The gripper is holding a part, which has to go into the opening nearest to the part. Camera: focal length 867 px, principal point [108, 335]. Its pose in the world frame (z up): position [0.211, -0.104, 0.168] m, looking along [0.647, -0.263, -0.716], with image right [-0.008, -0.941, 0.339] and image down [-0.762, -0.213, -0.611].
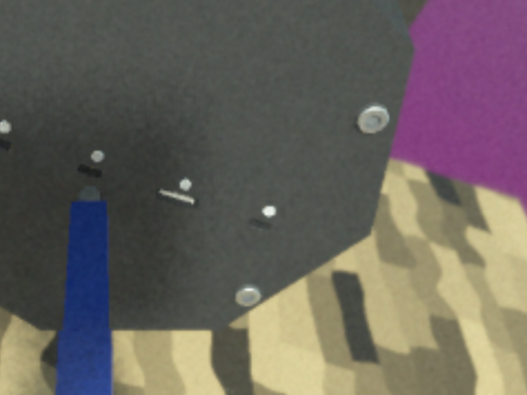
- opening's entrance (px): [90, 172]
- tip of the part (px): [90, 187]
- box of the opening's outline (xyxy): [77, 165, 102, 178]
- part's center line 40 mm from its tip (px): [86, 363]
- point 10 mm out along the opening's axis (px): [86, 209]
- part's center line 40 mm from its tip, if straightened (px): [74, 361]
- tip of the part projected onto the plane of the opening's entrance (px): [90, 181]

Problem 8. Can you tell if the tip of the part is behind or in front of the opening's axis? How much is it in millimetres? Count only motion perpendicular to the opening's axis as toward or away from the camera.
behind, 2.2 mm

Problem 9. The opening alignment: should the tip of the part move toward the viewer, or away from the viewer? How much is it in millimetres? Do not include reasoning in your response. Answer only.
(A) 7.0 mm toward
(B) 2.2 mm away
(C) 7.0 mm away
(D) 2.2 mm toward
D

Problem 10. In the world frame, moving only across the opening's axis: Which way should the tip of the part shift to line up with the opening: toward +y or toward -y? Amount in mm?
+y, 0.8 mm

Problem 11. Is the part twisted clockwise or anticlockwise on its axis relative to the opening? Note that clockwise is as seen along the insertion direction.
anticlockwise

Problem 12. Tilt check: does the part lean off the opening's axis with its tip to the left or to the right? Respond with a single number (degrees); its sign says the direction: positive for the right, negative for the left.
-2

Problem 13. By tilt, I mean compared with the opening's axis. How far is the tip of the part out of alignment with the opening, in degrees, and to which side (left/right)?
2 degrees, left

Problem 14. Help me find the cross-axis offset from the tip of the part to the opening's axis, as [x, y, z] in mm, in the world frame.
[0.0, 0.8, 2.1]

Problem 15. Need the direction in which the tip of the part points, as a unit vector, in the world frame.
[1.00, -0.01, 0.00]

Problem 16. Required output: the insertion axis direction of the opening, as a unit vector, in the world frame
[1.00, -0.05, 0.00]

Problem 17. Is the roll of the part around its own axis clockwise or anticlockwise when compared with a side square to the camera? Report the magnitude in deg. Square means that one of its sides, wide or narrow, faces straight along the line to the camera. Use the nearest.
Hard to tell from this view: somewhere between 21 degrees clockwise and 9 degrees anticlockwise. I'd look again from closer, or from another side.
